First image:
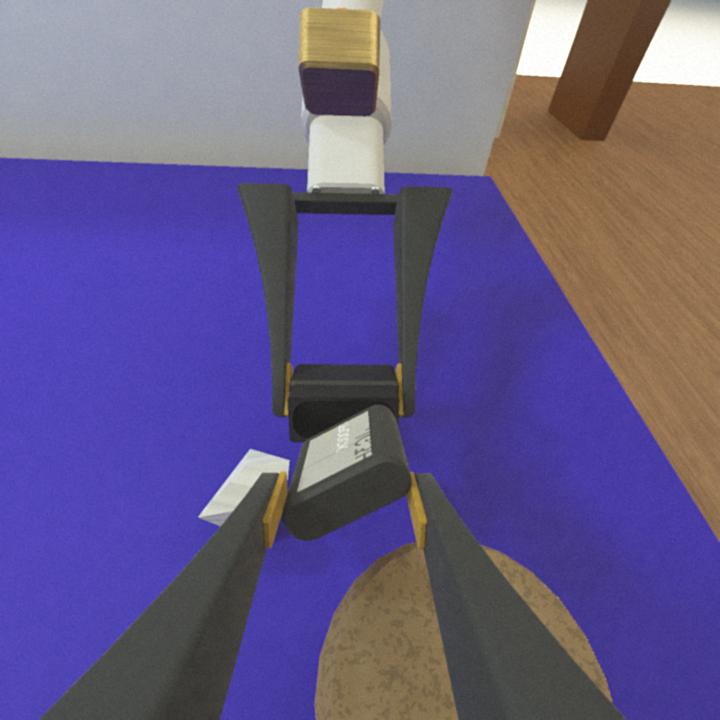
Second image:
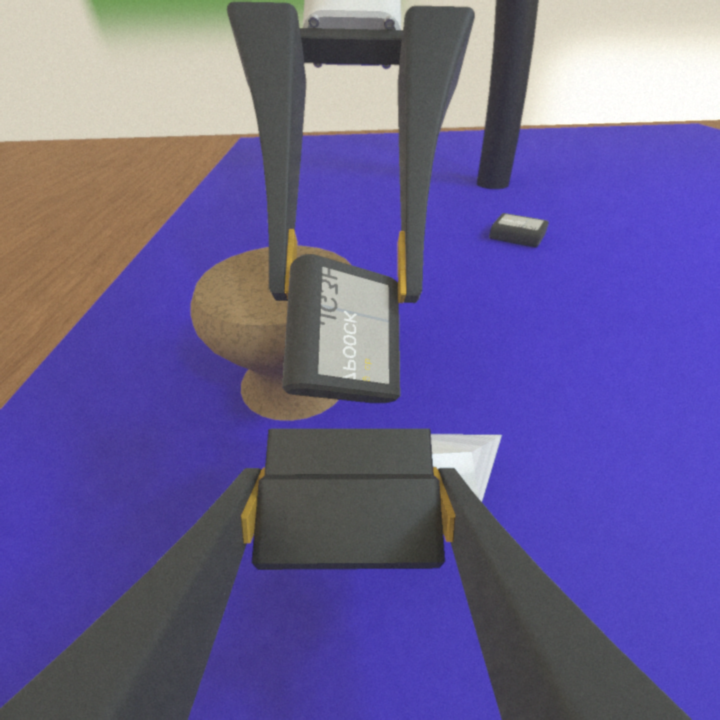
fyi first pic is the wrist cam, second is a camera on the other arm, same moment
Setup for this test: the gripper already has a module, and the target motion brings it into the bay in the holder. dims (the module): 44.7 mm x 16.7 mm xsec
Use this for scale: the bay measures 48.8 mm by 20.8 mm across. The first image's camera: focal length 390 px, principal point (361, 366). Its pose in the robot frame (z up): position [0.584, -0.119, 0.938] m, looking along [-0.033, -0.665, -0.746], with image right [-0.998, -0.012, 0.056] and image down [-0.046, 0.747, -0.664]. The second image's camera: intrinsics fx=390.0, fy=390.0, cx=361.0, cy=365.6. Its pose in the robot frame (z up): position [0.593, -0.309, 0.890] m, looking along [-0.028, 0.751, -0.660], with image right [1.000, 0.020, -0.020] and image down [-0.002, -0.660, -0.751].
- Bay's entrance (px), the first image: (343, 420)
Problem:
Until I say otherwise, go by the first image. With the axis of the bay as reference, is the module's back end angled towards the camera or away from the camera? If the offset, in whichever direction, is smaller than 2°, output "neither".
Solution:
Towards
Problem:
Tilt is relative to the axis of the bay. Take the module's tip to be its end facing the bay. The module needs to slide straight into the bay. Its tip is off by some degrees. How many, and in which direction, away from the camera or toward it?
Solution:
7 degrees, away from the camera.
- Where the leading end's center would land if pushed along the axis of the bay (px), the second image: (343, 436)
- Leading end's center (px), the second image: (343, 396)
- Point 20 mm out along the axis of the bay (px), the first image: (343, 443)
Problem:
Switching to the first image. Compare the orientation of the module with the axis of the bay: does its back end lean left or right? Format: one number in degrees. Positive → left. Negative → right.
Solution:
1
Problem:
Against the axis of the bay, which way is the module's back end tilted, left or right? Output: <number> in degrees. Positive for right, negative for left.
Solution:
-1
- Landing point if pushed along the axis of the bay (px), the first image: (348, 420)
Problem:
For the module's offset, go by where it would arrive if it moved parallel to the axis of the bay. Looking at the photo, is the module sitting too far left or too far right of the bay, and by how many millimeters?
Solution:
Too far right, 2 mm
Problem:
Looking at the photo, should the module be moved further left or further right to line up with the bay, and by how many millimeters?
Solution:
Further left, 2 mm
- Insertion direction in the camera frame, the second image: [0.00, 0.93, -0.37]
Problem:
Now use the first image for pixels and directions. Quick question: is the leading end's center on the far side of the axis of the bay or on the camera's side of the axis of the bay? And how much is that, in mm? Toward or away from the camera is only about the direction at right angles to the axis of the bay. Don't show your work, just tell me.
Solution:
0 mm
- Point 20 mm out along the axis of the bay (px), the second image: (350, 382)
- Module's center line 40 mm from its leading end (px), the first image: (346, 486)
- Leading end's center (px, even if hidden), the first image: (348, 437)
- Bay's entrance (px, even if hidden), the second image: (350, 436)
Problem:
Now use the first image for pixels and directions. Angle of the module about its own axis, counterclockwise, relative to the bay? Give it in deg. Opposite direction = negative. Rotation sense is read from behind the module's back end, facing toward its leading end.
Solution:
29
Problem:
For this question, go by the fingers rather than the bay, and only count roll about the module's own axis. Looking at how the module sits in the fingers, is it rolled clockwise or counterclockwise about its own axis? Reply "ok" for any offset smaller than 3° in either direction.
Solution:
Counterclockwise
